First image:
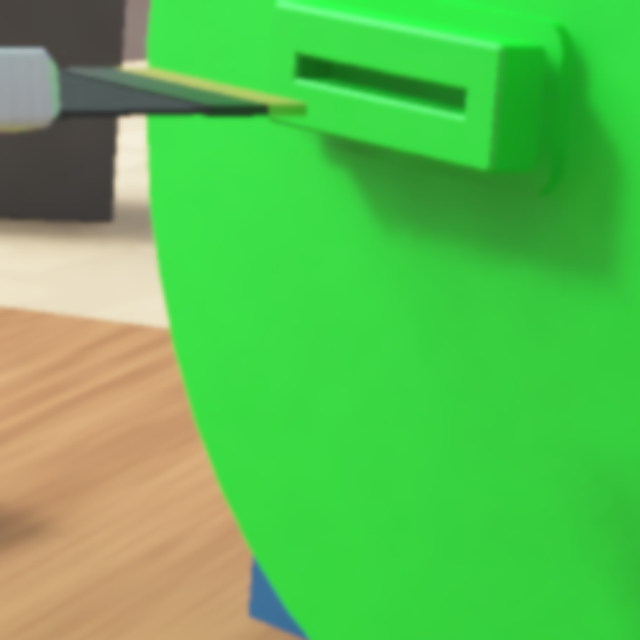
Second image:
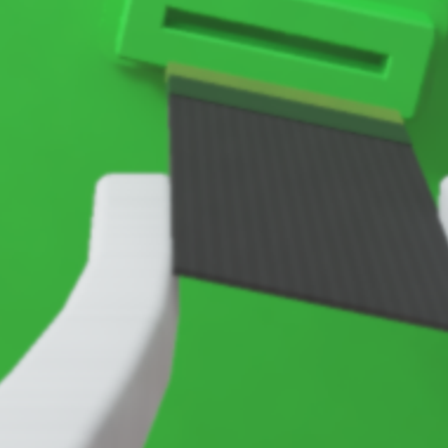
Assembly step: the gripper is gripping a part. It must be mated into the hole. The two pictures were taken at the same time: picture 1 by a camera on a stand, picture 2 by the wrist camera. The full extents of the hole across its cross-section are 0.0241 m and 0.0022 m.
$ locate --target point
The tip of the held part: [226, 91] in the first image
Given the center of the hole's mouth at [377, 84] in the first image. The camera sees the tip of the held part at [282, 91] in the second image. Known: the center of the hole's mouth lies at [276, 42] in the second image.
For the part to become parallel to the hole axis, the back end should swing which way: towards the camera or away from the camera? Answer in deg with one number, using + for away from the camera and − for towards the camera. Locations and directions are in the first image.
0
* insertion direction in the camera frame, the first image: [0.80, -0.12, 0.58]
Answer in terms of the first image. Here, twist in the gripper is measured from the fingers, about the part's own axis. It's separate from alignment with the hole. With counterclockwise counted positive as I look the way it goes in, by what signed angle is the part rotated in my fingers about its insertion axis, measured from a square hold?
-13°
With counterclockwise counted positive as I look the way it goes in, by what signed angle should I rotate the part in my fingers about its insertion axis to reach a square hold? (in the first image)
13°
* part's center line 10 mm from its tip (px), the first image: [130, 92]
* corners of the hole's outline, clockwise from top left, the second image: [167, 8], [389, 56], [384, 76], [163, 28]
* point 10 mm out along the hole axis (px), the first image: [286, 85]
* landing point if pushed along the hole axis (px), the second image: [272, 45]
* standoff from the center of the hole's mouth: 16.2 mm
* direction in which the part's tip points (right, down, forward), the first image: [0.80, -0.12, 0.59]
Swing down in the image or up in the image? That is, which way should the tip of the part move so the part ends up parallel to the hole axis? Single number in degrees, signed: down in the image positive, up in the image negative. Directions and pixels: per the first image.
0
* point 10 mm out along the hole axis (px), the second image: [282, 69]
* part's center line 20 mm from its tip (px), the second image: [298, 160]
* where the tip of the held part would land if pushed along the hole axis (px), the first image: [374, 89]
